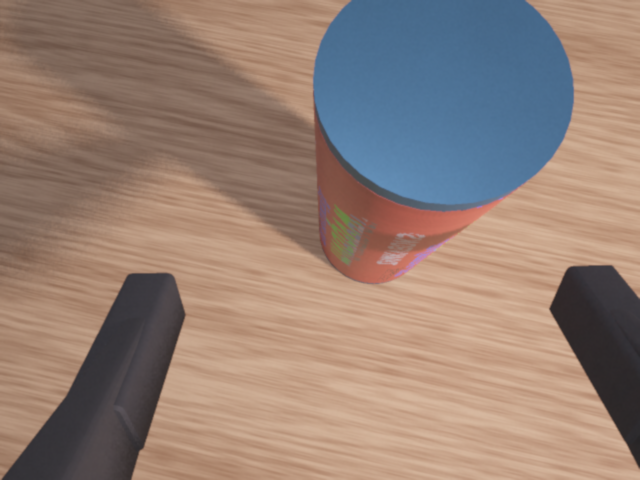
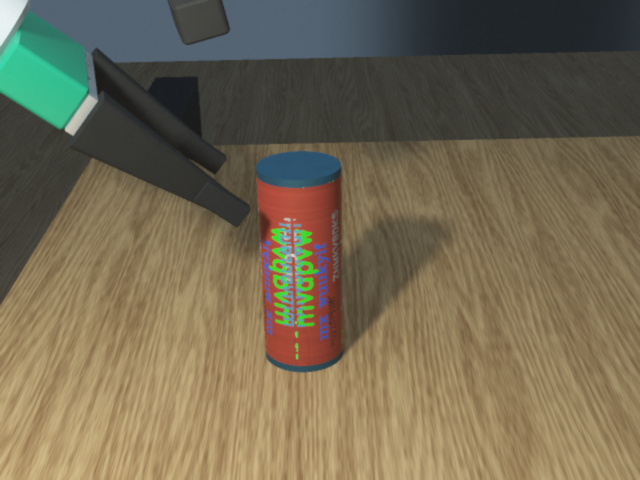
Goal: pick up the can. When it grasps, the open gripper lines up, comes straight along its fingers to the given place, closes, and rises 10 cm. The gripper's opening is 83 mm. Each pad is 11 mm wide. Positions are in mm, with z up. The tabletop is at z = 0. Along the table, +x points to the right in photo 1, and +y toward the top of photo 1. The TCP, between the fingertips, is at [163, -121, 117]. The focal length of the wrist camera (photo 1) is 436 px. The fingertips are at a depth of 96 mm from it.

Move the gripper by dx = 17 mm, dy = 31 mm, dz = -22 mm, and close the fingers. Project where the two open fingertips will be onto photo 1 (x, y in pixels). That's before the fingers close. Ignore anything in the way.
[274, 194] and [564, 188]

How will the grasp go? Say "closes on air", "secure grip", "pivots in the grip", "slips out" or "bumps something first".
secure grip
